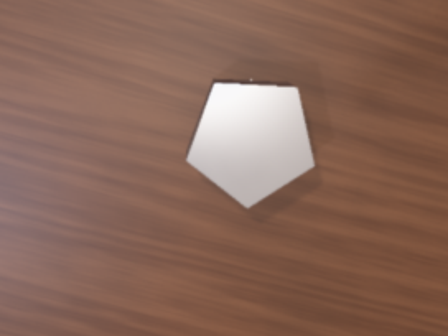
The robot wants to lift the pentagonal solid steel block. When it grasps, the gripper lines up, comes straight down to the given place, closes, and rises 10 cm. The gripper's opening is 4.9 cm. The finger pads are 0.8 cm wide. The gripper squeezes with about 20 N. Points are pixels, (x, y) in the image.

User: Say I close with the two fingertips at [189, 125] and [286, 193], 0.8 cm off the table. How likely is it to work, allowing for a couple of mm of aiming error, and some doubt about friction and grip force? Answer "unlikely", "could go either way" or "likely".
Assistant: likely
